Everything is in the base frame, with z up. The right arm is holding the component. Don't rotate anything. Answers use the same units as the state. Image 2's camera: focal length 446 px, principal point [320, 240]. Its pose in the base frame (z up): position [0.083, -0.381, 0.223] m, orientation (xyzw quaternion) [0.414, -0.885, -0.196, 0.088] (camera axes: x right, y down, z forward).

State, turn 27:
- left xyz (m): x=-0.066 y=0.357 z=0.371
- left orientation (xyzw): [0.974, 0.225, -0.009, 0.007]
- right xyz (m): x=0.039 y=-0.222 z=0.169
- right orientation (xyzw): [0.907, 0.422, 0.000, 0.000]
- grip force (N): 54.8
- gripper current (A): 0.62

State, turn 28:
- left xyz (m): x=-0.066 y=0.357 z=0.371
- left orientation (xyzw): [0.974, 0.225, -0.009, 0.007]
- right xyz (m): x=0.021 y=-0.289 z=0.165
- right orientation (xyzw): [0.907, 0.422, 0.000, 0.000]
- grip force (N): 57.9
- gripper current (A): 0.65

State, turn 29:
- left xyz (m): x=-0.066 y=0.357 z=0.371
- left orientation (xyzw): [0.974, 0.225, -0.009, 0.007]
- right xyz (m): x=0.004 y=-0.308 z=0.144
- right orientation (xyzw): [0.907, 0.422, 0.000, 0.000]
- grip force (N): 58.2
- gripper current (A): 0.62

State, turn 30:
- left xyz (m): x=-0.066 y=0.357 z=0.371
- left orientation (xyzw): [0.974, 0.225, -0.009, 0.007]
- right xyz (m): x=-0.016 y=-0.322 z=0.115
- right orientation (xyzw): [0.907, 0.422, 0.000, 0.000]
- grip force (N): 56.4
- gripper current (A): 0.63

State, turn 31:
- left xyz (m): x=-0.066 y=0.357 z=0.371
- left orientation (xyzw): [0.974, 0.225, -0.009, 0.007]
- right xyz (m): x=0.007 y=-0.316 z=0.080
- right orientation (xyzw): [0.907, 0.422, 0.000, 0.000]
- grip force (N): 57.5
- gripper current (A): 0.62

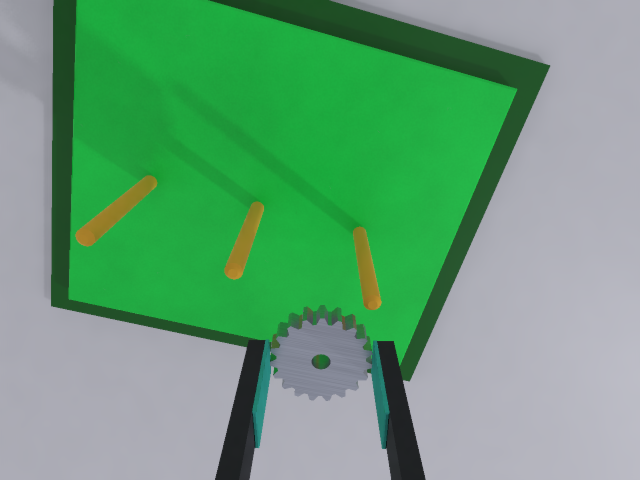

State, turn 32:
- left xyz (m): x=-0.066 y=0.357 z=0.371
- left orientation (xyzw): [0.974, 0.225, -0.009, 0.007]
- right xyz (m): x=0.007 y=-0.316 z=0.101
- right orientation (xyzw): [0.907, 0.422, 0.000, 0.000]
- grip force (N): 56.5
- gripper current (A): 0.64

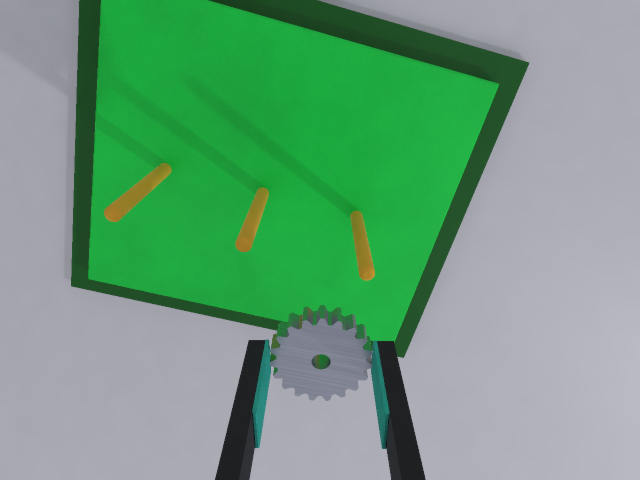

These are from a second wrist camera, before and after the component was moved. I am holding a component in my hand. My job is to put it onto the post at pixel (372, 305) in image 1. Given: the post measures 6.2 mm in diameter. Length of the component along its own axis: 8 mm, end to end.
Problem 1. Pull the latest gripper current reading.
0.64 A
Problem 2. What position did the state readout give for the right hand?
x=0.007 y=-0.316 z=0.101
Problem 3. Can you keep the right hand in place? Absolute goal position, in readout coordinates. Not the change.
x=0.007 y=-0.316 z=0.101
